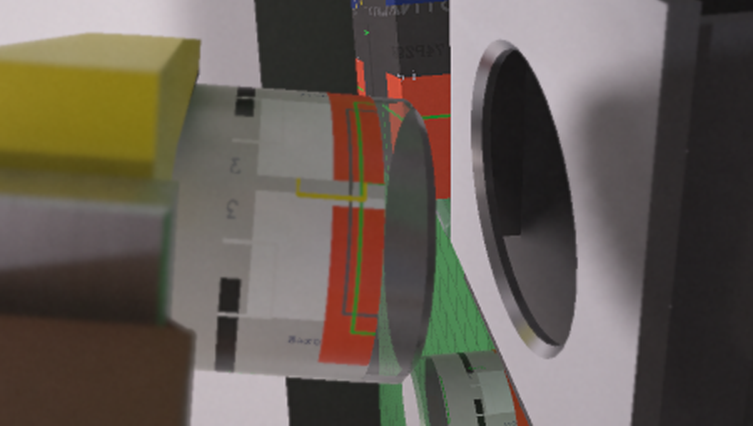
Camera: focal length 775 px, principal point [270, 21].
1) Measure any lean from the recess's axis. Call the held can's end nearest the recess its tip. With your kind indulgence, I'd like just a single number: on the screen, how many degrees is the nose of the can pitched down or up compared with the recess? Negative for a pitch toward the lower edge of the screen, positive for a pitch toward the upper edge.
-8.5°
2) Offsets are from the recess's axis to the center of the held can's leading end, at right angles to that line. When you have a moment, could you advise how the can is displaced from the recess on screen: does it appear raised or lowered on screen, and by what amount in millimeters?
Lowered, 6.5 mm
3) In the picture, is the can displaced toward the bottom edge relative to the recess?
Yes
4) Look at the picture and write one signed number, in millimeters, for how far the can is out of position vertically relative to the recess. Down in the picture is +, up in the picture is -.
+6.5 mm
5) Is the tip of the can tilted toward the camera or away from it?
away
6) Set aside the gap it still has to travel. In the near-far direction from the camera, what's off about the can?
It's too far from the camera.
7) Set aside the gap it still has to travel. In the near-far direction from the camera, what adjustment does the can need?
Move it nearer the camera.
